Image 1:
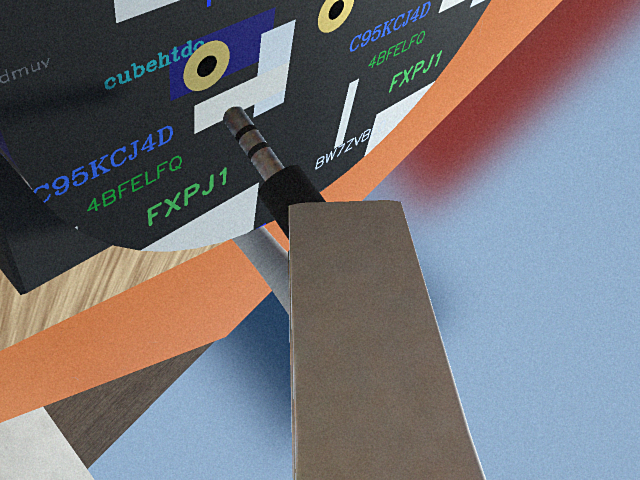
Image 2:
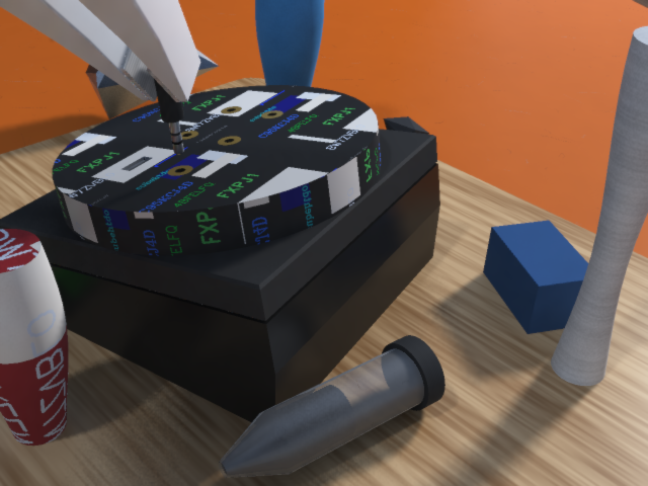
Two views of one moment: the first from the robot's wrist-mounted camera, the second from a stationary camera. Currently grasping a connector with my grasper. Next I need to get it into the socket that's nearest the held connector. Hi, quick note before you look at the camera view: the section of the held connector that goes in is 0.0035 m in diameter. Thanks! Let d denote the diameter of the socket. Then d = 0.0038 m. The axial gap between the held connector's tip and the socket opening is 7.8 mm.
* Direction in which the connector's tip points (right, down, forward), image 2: [0.03, 0.77, 0.64]
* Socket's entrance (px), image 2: [180, 170]
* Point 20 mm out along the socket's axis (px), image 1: [293, 142]
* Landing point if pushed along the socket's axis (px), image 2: [183, 173]
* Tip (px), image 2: [179, 152]
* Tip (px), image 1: [230, 112]
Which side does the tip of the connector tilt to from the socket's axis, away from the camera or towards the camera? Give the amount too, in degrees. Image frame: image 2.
11.9° away
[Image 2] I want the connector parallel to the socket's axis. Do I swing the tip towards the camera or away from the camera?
Towards
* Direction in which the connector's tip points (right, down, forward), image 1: [-0.55, -0.79, 0.28]
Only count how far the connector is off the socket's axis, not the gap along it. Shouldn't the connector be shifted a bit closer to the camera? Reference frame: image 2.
No
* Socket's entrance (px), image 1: [206, 66]
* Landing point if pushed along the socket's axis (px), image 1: [199, 83]
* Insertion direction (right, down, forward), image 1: [-0.68, -0.64, 0.35]
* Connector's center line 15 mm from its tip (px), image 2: [172, 114]
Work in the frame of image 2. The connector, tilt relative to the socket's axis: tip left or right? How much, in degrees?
1.6° left
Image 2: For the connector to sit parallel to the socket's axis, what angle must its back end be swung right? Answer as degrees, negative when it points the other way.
-1.6
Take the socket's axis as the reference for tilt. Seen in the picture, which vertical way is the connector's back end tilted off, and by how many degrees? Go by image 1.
Down, 11.5°
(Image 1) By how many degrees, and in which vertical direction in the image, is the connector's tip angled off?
11.5° up
